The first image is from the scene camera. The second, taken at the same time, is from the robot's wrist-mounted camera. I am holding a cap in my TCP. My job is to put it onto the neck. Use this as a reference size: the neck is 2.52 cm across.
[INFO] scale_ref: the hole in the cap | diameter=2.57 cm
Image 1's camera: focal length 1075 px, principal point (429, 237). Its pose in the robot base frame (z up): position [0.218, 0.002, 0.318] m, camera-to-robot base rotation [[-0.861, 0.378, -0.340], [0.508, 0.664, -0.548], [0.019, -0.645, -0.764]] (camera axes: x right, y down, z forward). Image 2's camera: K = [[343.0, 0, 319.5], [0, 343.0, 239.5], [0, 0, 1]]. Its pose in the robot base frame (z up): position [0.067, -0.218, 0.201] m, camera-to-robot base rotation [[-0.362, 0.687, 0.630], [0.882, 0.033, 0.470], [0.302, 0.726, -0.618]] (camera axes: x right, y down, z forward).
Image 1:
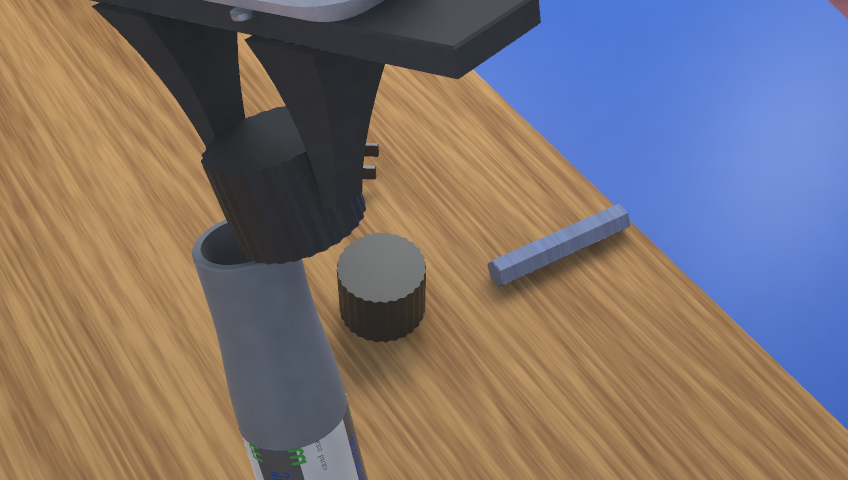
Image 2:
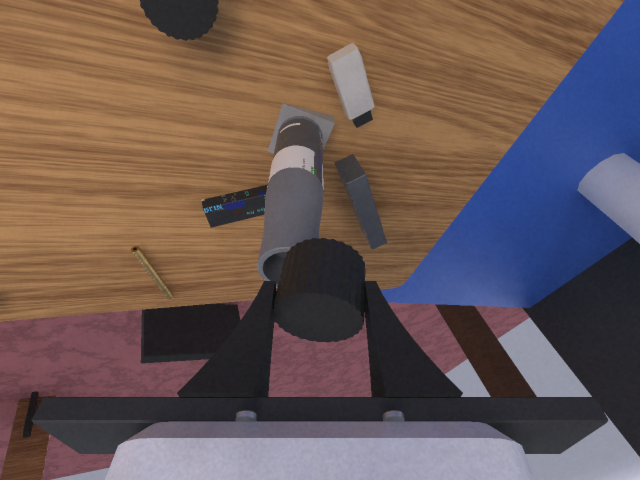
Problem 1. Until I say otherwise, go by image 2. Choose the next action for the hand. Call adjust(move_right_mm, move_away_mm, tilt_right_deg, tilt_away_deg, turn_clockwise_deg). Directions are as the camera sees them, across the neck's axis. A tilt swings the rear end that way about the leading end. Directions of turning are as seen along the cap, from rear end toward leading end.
adjust(-14.5, 7.9, 6, -4, 0)
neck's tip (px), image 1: (242, 239)
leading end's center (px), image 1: (302, 224)
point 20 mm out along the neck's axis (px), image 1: (221, 168)
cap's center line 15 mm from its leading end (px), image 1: (280, 170)
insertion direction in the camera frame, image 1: [0.15, 0.83, 0.55]
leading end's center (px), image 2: (324, 266)
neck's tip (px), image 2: (287, 269)
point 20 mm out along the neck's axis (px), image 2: (284, 310)
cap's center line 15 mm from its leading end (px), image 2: (320, 298)
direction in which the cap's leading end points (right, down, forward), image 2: [0.11, -0.72, 0.69]
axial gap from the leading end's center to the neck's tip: 4.6 mm
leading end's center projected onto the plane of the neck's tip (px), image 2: (324, 257)
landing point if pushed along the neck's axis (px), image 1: (306, 240)

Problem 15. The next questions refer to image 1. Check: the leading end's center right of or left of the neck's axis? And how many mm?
14.5 mm right

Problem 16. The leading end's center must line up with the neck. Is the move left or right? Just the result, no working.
left

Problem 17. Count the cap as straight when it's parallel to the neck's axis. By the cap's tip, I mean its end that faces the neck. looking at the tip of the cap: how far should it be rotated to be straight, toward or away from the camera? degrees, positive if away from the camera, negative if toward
+3°
